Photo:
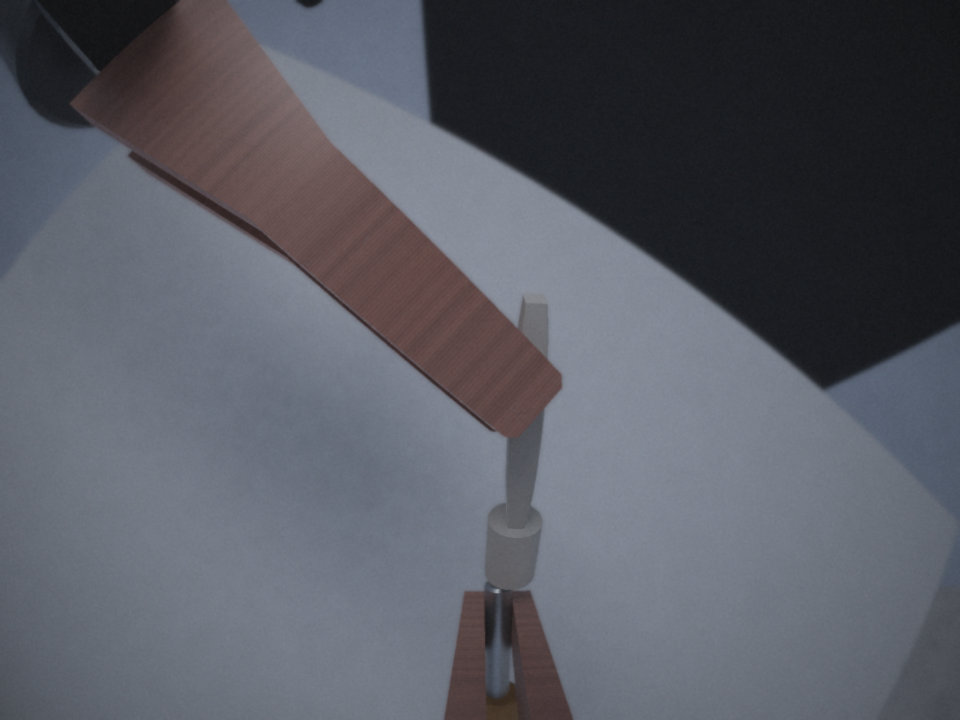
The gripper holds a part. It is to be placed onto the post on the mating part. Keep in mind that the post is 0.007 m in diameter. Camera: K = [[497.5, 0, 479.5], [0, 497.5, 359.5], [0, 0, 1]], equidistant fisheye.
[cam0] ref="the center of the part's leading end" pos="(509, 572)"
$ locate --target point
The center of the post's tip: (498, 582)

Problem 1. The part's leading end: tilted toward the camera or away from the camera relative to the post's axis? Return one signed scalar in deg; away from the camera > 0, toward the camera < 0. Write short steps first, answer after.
If it were straight, the part would be seen about 59° from end-on
It's seen about 42° from end-on
Its rear end leans 59 - 42 = 17° toward the camera, so its leading end points away from the camera
=> 17

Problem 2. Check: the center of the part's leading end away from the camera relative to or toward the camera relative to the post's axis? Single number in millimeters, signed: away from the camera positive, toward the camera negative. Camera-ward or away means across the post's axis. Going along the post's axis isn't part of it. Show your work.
Leading end at (509, 572), post at (498, 582)
Gap along the axis ≈ 2.9 mm
Pushed straight on, it lands at (509, 582)
Its miss has a component of 1.0 px away from the camera
Scale that way ≈ 2.15 px/mm
Offset = 1.0 / 2.15 = 0.5 mm
=> 0.5

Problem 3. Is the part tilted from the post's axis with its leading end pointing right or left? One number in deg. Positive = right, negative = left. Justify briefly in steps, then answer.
Leading end at (509, 572)
50 mm back along its center line: (528, 385)
If it were straight, that would be at (513, 364)
The difference has a component of 13.2 px right
At about 5.03 px/mm, that's 13.2 / 5.03 = 2.6 mm
Its rear end leans asin(2.6 / 50) = 3° that way, so its leading end points left
=> -3
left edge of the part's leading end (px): (484, 570)
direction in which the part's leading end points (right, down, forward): [-0.04, 0.92, 0.40]
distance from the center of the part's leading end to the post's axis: 2.5 mm
